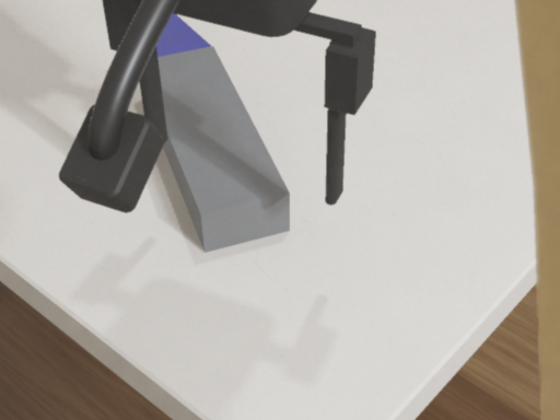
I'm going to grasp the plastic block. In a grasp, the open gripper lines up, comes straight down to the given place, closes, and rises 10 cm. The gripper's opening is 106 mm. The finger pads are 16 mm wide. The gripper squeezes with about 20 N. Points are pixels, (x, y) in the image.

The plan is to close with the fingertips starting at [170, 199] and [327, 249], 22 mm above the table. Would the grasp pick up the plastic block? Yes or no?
No
